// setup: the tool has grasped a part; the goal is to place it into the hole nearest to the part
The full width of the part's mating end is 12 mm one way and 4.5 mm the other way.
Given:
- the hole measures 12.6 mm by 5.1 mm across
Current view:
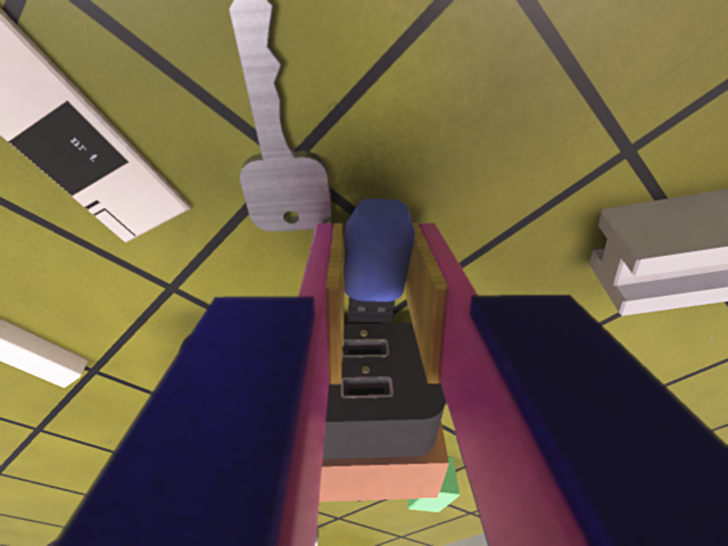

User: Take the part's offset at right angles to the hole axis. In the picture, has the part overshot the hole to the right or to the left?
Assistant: It has overshot to the right.

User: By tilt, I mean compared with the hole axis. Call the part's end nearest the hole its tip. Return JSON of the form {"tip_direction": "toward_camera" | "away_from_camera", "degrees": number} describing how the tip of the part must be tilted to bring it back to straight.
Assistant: {"tip_direction": "toward_camera", "degrees": 2}

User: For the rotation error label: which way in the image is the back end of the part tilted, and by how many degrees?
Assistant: Right, 3°

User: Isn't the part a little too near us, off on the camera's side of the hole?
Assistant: No

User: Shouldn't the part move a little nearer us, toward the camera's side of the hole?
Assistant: Yes

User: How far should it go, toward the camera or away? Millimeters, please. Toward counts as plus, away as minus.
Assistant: +3.9 mm
